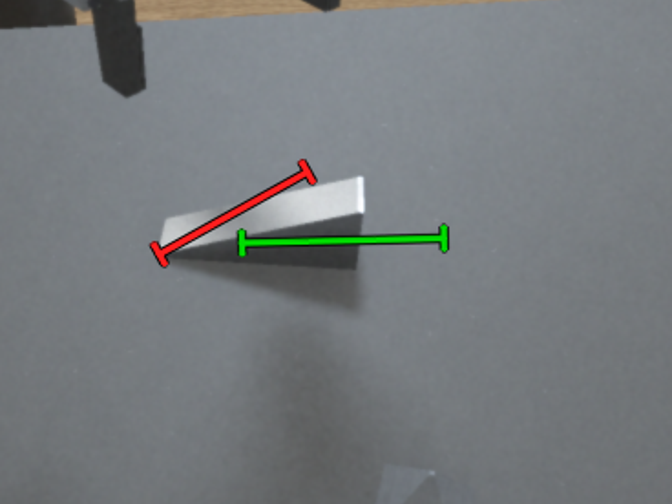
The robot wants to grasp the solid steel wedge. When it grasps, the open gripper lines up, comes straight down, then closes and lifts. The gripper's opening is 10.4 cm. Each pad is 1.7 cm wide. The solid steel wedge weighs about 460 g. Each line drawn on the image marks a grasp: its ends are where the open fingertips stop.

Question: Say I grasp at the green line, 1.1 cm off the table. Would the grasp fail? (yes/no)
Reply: yes
